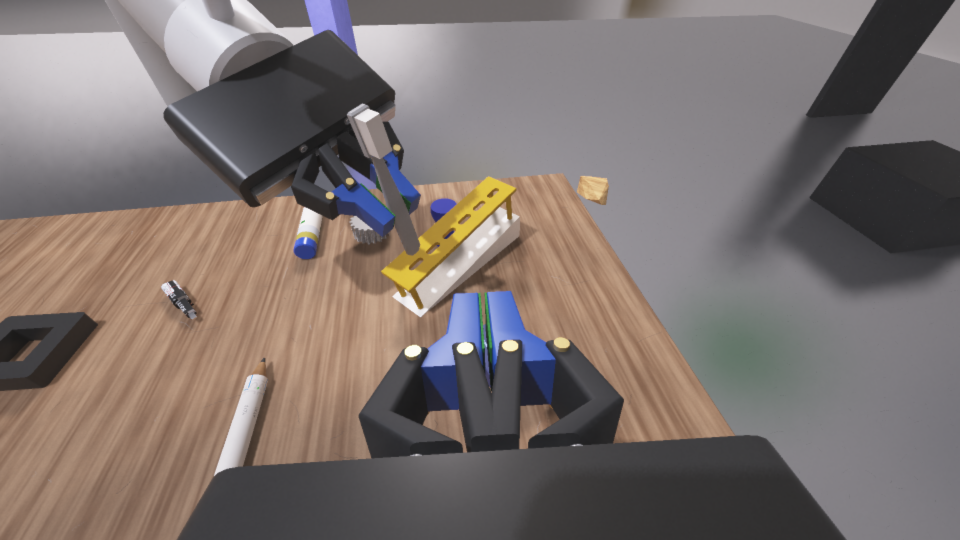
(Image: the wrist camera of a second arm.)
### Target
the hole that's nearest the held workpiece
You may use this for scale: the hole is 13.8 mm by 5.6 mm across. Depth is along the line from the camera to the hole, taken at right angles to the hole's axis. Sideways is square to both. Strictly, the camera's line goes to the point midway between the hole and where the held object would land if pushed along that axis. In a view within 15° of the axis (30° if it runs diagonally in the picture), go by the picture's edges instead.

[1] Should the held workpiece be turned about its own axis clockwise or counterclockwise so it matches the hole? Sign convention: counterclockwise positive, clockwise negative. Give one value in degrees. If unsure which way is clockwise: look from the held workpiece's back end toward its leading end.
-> 0

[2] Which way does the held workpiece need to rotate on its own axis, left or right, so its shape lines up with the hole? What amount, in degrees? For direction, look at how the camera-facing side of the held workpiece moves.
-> 0°

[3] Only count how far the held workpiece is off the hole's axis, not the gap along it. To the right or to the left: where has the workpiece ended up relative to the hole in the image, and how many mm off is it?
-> To the right, 2 mm

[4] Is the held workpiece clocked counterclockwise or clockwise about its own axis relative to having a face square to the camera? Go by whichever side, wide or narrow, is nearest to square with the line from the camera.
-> Counterclockwise

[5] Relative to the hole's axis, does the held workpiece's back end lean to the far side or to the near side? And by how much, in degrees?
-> 0°

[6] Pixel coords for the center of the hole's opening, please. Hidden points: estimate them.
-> x=416, y=263

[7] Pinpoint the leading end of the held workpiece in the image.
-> x=414, y=252

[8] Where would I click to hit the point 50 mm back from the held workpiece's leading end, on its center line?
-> x=394, y=200

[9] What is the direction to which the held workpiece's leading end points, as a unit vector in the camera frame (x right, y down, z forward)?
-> [0.11, 0.60, 0.79]

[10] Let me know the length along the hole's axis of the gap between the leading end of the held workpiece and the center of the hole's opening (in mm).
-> 13 mm

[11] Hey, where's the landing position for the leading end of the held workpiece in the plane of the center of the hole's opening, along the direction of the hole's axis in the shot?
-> x=419, y=263

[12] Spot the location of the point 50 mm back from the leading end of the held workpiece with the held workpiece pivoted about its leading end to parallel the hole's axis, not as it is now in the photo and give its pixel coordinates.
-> x=394, y=200
